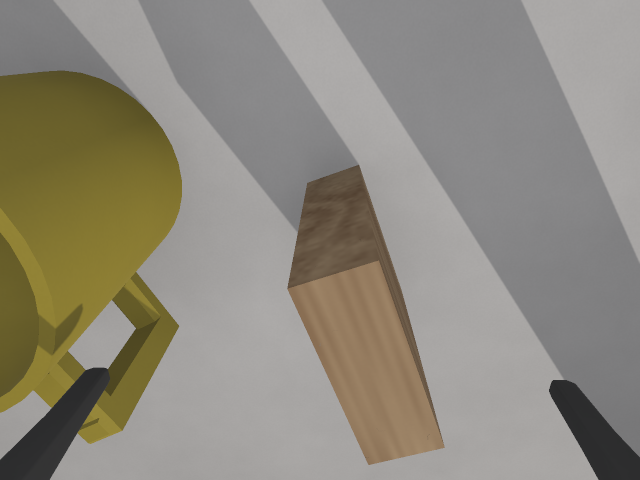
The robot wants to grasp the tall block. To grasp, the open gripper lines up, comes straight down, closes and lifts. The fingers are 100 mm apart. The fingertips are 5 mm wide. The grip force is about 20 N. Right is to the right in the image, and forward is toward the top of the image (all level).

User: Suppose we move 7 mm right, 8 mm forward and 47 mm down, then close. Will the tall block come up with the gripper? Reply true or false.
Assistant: true
